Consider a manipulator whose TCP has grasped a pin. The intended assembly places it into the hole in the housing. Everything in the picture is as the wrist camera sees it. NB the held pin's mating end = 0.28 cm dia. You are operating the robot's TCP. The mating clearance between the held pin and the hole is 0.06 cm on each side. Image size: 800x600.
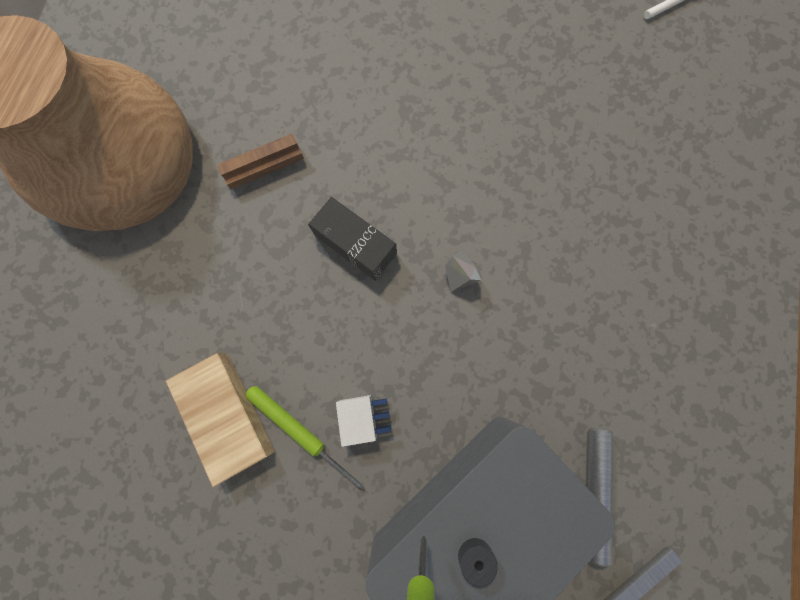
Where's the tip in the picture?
(423, 536)
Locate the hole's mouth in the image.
(479, 566)
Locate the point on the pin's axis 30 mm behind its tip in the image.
(421, 580)
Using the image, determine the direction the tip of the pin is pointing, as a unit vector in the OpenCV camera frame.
[0.09, 0.07, 0.99]
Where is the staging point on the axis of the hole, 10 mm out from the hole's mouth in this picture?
(484, 577)
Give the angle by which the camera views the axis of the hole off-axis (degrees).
25°
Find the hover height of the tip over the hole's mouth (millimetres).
11.7 mm
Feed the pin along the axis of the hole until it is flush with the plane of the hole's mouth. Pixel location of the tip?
(422, 525)
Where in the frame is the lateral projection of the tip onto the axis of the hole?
(484, 579)
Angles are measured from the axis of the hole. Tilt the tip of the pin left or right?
Left
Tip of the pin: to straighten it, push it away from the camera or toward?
Away
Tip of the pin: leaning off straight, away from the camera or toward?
Toward
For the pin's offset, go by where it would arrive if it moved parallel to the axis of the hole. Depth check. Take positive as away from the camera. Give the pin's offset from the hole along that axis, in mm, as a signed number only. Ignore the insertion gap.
-23.7
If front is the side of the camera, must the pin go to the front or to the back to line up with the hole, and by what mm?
To the back, 23.7 mm.
